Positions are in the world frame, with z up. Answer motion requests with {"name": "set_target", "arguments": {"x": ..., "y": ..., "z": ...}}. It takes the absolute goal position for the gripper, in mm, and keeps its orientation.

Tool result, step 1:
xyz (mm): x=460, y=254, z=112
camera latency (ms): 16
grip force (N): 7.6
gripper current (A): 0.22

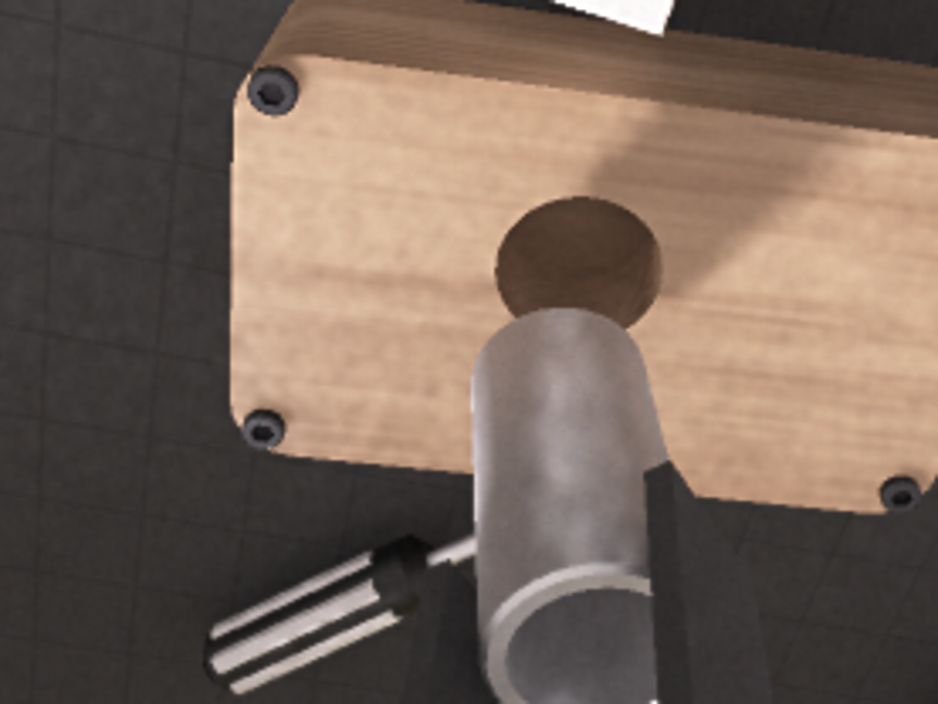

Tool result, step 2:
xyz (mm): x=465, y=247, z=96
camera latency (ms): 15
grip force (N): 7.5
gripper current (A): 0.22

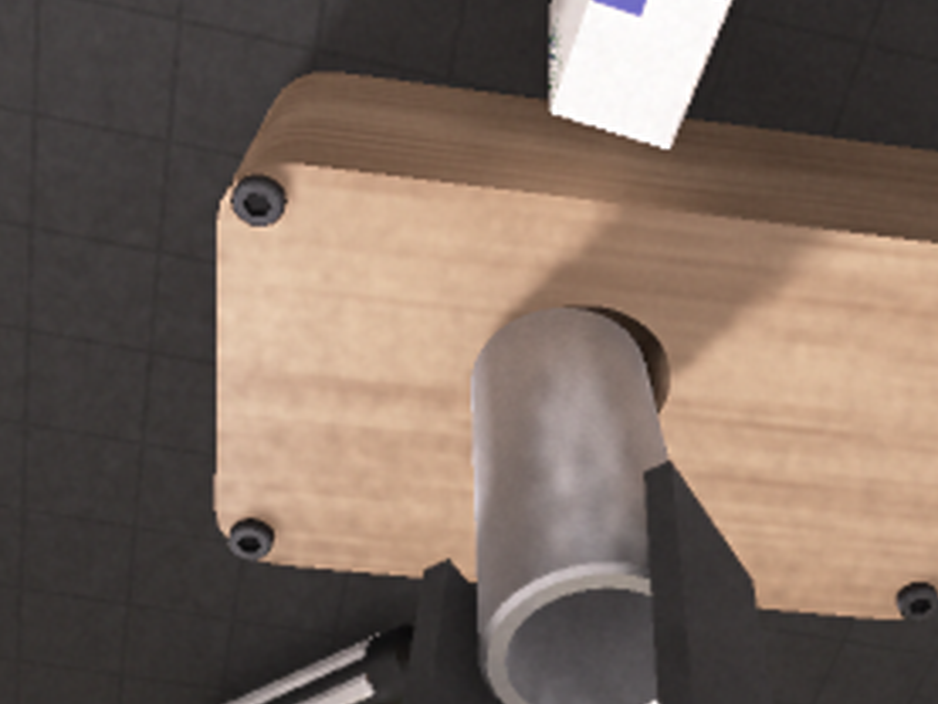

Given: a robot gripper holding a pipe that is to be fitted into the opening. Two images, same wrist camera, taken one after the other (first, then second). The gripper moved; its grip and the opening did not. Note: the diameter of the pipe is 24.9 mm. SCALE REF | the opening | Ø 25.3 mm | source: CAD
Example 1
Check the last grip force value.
7.5 N

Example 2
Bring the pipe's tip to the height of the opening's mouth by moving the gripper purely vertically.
{"name": "set_target", "arguments": {"x": 465, "y": 247, "z": 95}}

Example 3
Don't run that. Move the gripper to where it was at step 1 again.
{"name": "set_target", "arguments": {"x": 460, "y": 254, "z": 112}}
